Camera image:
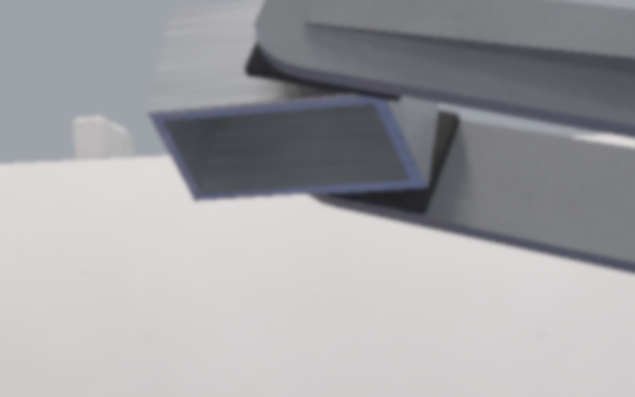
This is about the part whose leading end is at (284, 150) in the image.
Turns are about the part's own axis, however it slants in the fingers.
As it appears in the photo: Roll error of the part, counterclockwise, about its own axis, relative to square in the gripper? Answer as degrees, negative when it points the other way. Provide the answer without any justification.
+9

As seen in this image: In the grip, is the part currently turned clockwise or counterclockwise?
counterclockwise

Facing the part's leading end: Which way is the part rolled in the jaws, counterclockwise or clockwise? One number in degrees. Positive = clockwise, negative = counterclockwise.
-9
